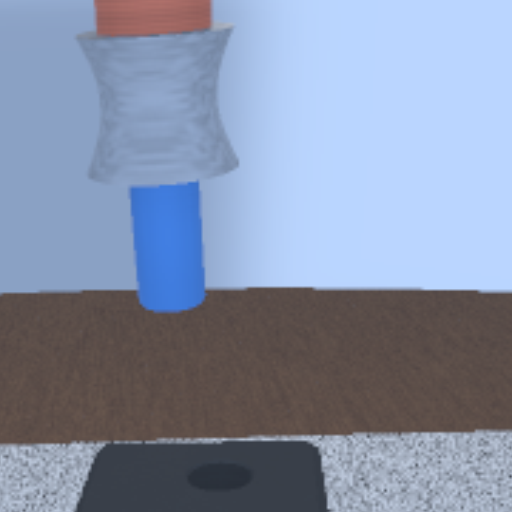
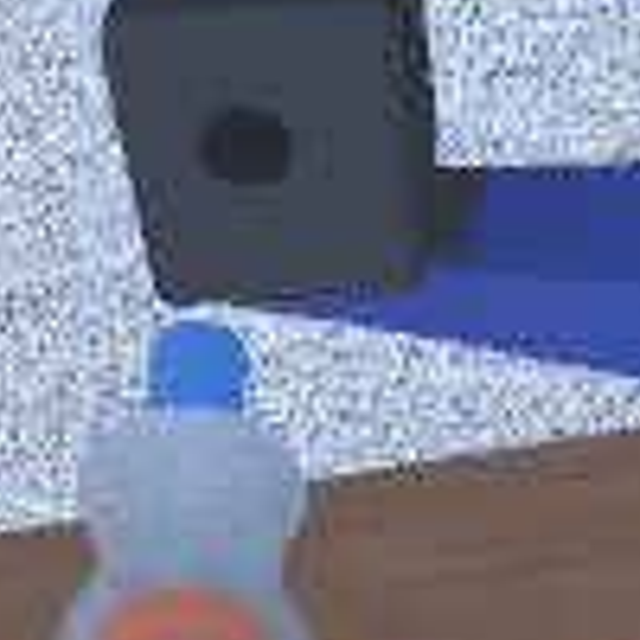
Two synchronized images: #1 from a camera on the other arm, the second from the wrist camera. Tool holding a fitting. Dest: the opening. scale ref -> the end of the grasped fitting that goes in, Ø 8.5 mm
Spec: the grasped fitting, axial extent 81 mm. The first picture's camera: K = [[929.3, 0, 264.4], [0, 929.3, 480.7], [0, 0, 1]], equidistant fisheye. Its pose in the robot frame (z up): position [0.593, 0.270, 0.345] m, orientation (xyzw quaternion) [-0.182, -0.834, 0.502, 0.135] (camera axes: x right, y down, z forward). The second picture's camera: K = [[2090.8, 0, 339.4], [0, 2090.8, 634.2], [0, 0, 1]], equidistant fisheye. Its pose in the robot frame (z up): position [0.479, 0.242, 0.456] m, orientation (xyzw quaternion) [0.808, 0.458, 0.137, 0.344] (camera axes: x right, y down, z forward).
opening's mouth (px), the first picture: (219, 474)
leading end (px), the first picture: (172, 299)
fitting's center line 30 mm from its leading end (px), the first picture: (156, 65)
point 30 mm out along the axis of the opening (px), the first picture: (213, 257)
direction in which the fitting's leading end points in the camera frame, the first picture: [0.03, 0.84, 0.55]
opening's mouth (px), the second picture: (245, 149)
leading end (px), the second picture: (198, 356)
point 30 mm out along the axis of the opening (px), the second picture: (200, 347)
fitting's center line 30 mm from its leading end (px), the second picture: (185, 606)
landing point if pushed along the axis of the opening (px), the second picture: (234, 199)
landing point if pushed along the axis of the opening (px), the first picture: (180, 468)
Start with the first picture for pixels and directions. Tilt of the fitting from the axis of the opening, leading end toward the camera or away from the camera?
away
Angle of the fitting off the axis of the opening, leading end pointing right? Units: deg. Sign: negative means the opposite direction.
1.5
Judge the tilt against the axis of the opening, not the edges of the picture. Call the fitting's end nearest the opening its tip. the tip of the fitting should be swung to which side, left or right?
left
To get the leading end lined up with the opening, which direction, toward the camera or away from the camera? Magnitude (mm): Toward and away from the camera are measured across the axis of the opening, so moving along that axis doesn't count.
toward, 2 mm
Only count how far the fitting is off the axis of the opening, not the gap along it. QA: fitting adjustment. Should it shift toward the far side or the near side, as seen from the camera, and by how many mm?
Near side, 2 mm
